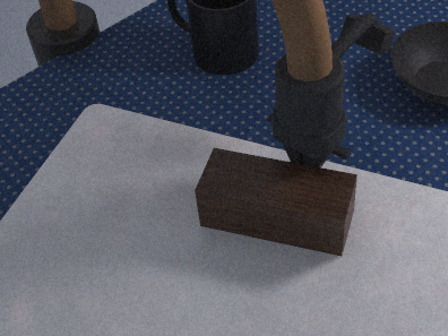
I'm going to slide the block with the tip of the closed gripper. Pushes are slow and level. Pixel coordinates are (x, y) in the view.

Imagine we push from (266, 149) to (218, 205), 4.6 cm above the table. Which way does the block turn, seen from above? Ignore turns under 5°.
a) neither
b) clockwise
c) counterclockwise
c
